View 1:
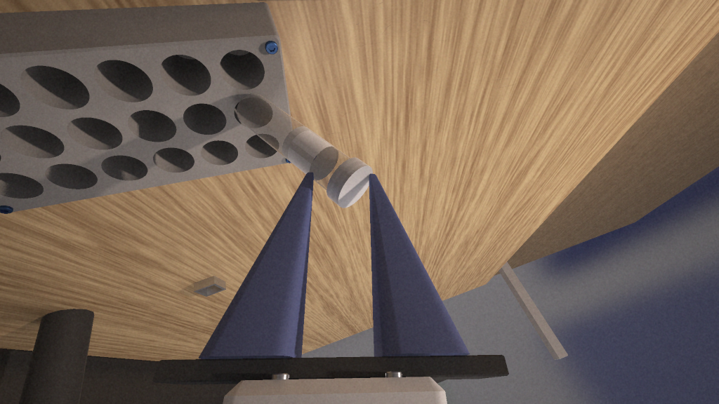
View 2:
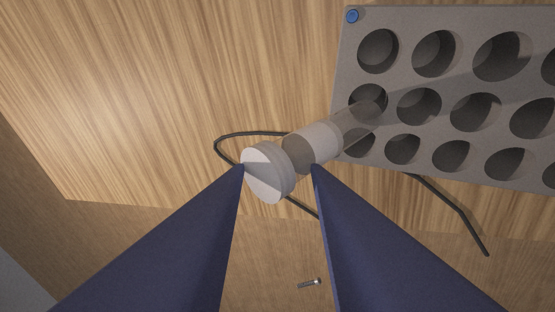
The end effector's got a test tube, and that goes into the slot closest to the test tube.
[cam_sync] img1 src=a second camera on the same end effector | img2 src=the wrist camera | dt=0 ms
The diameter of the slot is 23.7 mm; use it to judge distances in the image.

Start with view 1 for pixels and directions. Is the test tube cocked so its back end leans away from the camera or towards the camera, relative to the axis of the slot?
Towards
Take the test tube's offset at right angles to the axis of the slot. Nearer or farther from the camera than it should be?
nearer
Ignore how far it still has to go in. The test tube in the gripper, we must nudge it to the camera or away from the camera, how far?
Away from the camera, 7 mm.
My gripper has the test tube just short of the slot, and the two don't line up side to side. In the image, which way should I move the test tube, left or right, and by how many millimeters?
Right, 1 mm
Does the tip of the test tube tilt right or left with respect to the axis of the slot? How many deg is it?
Left, 28 degrees
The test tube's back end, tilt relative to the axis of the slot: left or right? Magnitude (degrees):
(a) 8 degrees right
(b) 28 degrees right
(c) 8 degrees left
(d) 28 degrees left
b
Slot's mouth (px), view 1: (253, 113)
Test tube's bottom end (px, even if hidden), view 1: (251, 108)
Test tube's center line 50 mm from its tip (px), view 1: (304, 148)
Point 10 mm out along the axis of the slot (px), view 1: (255, 123)
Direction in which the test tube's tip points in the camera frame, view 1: [-0.73, -0.56, 0.39]
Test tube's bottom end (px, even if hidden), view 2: (366, 115)
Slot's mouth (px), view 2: (367, 102)
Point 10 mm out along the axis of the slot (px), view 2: (368, 107)
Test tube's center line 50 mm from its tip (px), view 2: (318, 142)
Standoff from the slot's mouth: 5 mm
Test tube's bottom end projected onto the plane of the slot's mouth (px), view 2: (366, 113)
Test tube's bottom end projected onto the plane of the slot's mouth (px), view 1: (250, 104)
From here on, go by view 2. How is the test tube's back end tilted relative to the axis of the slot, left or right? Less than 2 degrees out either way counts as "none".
Left
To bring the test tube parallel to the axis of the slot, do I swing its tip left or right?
Left
